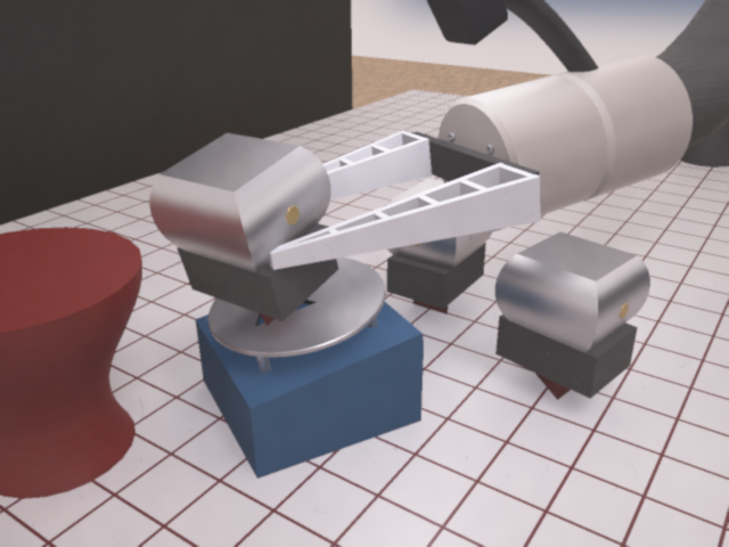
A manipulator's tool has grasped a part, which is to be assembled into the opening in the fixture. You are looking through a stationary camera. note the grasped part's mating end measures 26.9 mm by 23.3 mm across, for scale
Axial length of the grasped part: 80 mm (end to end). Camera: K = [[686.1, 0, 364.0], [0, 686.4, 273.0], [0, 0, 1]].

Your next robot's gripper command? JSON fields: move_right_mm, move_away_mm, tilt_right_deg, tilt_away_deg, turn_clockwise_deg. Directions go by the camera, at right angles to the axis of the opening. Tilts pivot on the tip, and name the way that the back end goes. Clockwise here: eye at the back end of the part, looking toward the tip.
{"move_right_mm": 3.2, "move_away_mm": 2.2, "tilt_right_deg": 2, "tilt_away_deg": 5, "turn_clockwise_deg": 27}
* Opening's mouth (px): (279, 305)
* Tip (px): (272, 306)
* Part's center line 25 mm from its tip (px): (260, 265)
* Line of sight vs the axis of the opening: 59°
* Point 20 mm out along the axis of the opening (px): (271, 271)
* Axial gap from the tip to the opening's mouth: 1.8 mm
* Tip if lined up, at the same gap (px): (278, 302)
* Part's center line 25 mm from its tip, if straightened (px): (262, 262)
